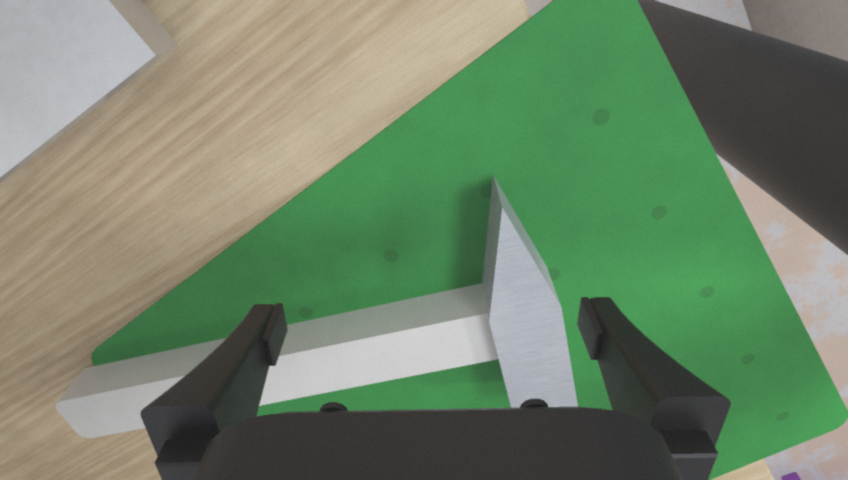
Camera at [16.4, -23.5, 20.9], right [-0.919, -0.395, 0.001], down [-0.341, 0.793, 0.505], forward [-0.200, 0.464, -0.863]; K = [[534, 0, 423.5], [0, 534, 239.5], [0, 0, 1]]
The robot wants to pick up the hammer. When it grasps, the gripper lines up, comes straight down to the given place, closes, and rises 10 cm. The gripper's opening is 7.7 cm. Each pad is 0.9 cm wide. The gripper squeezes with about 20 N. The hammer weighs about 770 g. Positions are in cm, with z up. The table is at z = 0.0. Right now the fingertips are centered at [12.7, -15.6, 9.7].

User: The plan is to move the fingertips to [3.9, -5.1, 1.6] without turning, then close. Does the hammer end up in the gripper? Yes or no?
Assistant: No

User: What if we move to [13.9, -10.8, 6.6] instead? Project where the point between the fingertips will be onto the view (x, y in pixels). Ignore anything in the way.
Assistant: [345, 345]

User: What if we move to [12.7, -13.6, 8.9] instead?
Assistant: [404, 343]
